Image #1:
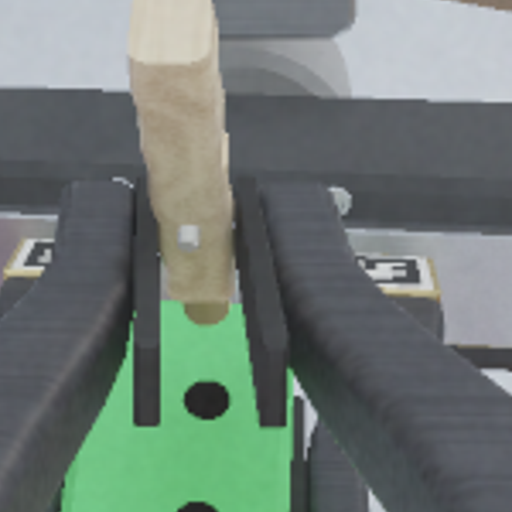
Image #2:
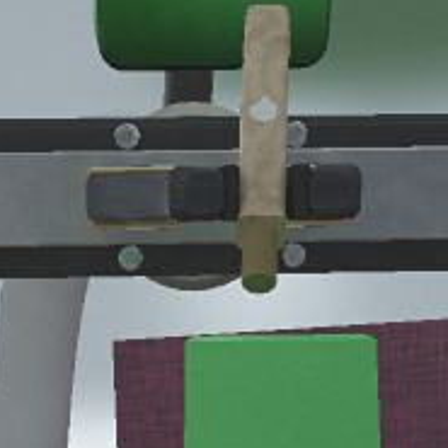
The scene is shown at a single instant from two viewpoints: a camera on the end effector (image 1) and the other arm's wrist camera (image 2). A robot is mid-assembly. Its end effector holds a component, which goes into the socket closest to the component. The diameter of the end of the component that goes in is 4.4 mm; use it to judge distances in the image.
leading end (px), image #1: (206, 306)
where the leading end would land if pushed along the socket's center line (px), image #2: (259, 361)
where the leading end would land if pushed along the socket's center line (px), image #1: (207, 366)
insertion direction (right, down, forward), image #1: [0.09, 0.64, 0.76]

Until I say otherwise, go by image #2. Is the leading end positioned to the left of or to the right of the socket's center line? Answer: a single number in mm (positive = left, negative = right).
-0.3

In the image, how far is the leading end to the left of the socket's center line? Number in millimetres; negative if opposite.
-0.3

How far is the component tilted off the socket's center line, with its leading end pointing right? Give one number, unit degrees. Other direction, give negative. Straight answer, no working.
-2.0

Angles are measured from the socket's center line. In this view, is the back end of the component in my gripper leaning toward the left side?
No
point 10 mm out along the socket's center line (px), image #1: (205, 341)
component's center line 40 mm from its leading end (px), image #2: (266, 42)
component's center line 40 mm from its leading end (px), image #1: (173, 55)
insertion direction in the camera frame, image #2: [-0.01, 0.96, -0.26]
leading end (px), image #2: (258, 284)

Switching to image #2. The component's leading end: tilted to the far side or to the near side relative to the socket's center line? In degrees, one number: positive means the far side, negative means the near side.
-9.1
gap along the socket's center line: 10.2 mm
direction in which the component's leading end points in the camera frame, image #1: [0.15, 0.51, 0.84]
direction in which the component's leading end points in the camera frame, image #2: [-0.06, 0.91, -0.41]

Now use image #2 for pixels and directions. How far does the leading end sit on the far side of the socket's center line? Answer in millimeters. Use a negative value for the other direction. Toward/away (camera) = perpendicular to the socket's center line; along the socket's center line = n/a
-3.9

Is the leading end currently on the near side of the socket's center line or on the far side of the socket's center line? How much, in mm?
near side, 3.9 mm
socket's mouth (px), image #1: (207, 399)
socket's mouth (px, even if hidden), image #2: (257, 373)
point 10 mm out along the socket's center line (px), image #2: (256, 299)

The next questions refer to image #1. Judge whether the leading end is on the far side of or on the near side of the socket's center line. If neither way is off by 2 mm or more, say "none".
far side

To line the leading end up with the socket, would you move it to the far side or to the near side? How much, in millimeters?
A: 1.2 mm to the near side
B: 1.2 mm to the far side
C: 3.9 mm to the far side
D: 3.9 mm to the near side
D

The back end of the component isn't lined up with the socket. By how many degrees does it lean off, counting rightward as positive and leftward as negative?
-2.9°

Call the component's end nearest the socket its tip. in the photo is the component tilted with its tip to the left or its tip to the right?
right
